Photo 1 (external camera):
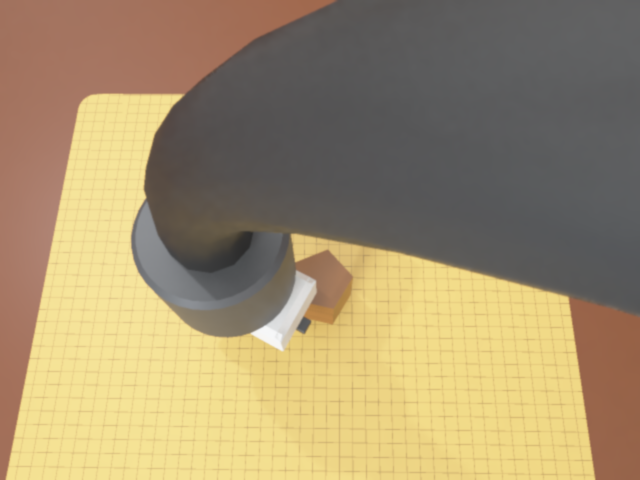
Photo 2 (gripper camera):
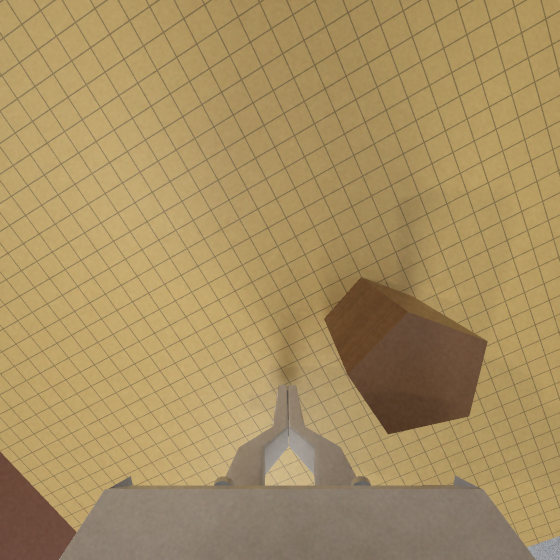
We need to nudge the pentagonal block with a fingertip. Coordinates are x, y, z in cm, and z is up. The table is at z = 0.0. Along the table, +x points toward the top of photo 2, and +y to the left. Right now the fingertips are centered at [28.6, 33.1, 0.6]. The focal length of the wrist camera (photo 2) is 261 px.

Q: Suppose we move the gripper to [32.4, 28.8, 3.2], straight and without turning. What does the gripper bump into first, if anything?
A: The pentagonal block

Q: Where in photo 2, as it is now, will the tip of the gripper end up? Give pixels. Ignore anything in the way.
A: [418, 347]

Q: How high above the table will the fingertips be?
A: 3.2 cm

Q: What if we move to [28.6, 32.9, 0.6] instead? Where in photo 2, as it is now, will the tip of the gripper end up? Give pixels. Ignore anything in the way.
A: [291, 394]
